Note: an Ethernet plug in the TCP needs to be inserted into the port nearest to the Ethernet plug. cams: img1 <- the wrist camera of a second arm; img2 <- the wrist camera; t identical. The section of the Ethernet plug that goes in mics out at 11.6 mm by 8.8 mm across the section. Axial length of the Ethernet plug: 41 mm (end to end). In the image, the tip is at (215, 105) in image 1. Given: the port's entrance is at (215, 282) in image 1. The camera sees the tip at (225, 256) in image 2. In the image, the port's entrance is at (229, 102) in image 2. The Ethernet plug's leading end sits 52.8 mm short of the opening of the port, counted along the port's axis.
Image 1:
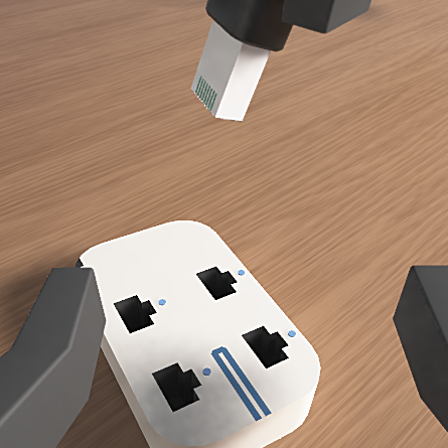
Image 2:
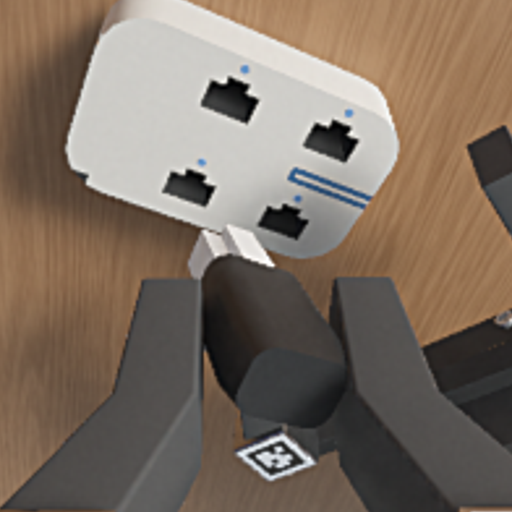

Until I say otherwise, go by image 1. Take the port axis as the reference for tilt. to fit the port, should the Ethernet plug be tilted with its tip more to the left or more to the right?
right
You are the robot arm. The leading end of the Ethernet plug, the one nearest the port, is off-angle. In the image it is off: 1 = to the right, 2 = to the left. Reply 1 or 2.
2
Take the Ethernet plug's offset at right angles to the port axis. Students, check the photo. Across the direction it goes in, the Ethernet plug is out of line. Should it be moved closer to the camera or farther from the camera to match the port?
Farther
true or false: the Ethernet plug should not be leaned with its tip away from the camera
false
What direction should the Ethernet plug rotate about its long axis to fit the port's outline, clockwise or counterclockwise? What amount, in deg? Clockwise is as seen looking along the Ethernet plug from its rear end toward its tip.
Counterclockwise, 2°
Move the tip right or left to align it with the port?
Right
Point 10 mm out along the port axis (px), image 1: (216, 256)
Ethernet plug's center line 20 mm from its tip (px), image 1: (253, 2)
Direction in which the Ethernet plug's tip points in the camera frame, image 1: [-0.35, 0.70, 0.62]
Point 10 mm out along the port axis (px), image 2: (229, 124)
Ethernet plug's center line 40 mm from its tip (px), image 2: (291, 387)
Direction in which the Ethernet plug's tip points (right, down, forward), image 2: [-0.21, -0.48, 0.85]
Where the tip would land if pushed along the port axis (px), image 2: (226, 107)
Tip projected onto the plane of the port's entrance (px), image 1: (211, 284)
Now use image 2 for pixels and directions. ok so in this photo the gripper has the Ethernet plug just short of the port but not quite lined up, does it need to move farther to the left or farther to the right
farther to the right
